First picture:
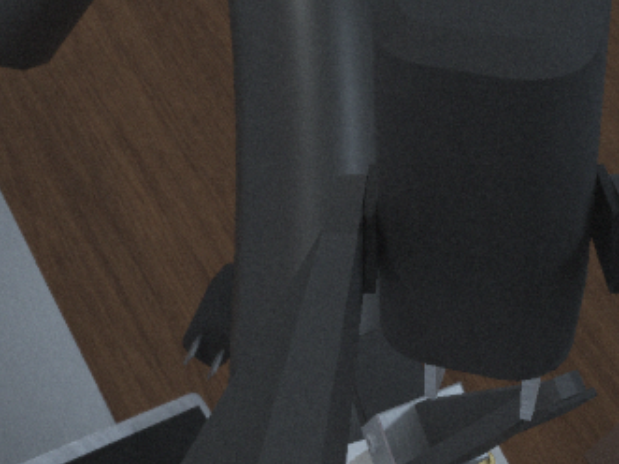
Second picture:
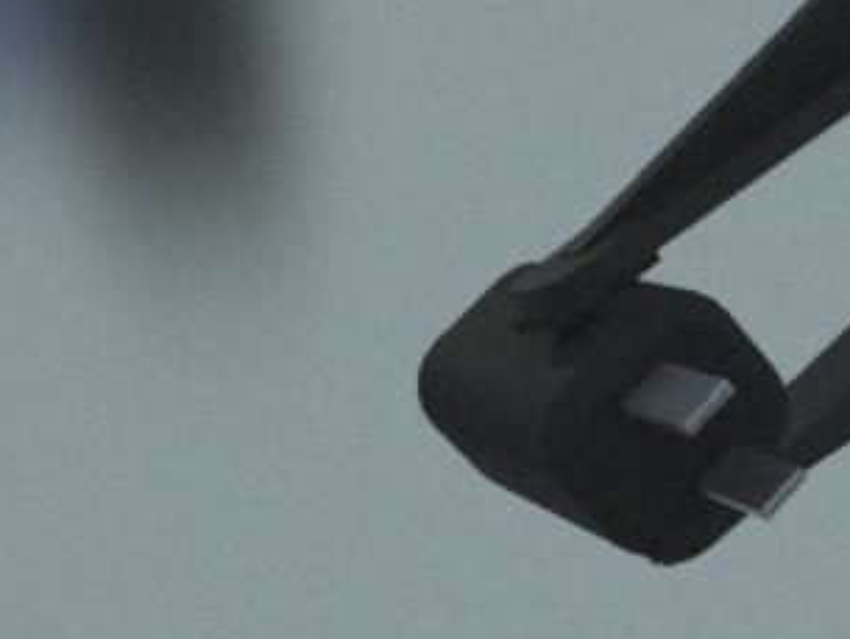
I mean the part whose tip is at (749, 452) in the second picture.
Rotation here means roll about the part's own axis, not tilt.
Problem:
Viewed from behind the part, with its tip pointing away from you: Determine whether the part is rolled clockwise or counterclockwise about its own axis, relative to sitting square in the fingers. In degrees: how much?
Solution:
15° clockwise
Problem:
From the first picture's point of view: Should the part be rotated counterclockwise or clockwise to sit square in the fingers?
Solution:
Counterclockwise
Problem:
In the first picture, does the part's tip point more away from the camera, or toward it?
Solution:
Away
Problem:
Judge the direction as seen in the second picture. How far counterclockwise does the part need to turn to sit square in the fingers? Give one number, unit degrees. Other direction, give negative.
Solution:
-15
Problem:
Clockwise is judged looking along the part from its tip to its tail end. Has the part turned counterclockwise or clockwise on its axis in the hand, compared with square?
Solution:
Counterclockwise
